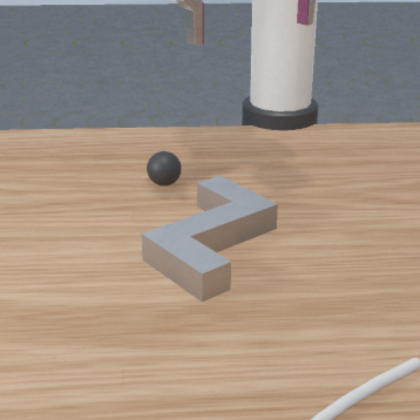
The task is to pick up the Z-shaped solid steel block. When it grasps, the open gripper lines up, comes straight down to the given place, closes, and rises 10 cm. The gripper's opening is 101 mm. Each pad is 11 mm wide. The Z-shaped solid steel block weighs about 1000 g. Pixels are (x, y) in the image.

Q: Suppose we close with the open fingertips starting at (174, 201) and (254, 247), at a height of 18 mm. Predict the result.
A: It's held firmly, and lifts cleanly.
